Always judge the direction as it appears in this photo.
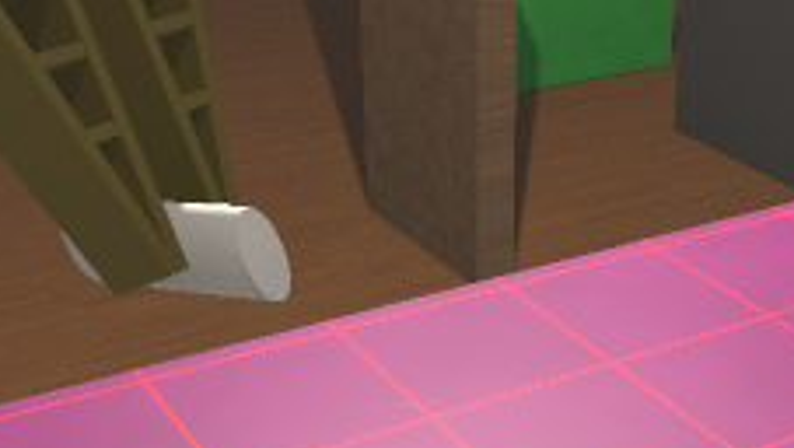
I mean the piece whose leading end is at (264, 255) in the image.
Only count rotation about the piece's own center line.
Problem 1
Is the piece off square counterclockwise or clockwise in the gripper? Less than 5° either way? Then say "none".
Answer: counterclockwise
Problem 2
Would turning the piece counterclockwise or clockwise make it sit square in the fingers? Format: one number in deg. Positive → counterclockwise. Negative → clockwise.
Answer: -15
